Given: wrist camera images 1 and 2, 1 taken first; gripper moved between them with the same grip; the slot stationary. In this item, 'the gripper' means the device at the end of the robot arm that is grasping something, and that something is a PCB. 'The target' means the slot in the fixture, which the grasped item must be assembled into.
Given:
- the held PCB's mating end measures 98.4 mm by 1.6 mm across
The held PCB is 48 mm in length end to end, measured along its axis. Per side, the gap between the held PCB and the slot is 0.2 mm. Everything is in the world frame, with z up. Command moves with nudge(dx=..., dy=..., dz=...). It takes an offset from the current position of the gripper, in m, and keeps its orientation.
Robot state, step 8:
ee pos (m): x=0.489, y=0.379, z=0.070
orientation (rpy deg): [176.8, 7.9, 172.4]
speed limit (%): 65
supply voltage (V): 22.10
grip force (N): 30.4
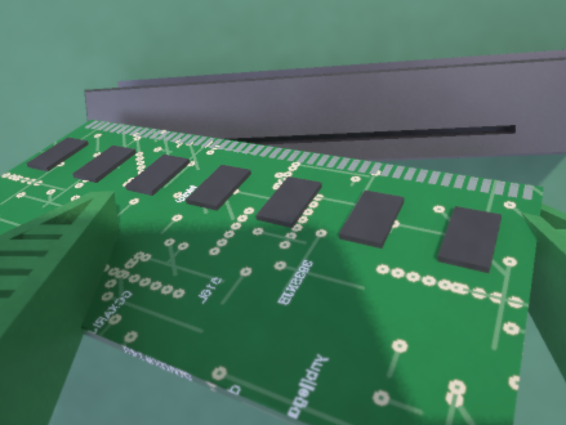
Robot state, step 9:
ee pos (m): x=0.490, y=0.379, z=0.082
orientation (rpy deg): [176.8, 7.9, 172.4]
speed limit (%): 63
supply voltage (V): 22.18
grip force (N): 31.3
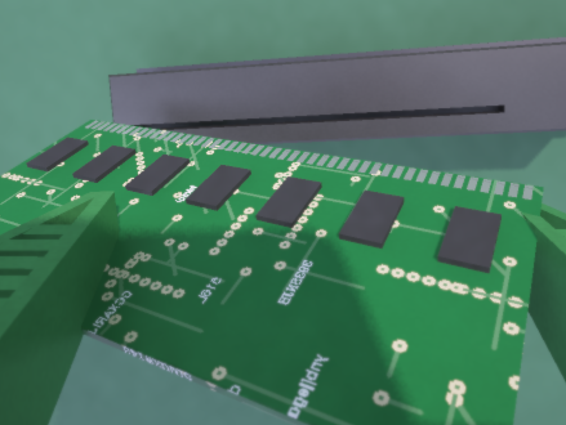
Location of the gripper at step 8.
x=0.489, y=0.379, z=0.070
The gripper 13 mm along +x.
nudge(dx=0.013, dy=0.000, dz=0.000)
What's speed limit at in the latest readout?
63%
